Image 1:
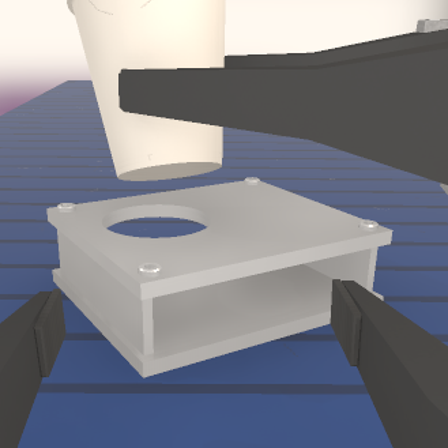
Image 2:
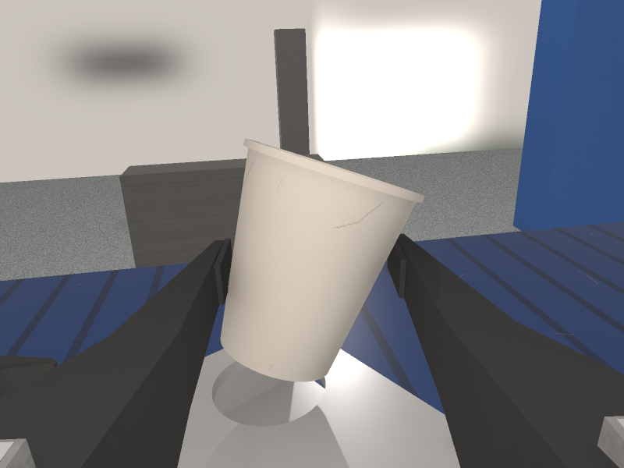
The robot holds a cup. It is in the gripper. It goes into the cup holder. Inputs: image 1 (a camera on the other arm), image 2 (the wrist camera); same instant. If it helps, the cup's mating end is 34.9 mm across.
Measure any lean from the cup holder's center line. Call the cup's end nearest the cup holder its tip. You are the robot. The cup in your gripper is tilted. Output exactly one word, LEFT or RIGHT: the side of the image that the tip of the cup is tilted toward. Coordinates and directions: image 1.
RIGHT

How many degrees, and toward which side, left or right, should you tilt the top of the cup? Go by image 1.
6 degrees, right

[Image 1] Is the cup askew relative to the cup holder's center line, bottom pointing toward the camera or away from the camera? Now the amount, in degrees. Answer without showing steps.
21 degrees toward

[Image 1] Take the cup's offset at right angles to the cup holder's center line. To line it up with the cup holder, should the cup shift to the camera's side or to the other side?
the camera's side

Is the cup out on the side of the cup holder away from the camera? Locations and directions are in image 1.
Yes
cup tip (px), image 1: x=169, y=172
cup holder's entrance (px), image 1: x=157, y=219
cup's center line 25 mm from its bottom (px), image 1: x=160, y=96
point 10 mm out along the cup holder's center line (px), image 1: x=156, y=191
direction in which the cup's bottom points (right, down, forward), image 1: [0.12, 0.99, 0.04]
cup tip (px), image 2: x=275, y=350
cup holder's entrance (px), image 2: x=269, y=384
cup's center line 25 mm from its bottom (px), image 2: x=299, y=275
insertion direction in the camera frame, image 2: [0.03, 0.94, 0.35]
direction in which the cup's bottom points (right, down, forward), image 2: [-0.30, 0.94, 0.16]
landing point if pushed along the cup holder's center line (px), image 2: x=278, y=392
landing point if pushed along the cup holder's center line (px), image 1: x=170, y=217

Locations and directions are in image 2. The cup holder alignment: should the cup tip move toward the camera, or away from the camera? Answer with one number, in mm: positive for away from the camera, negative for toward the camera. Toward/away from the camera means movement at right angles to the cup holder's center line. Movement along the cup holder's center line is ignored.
+4.3
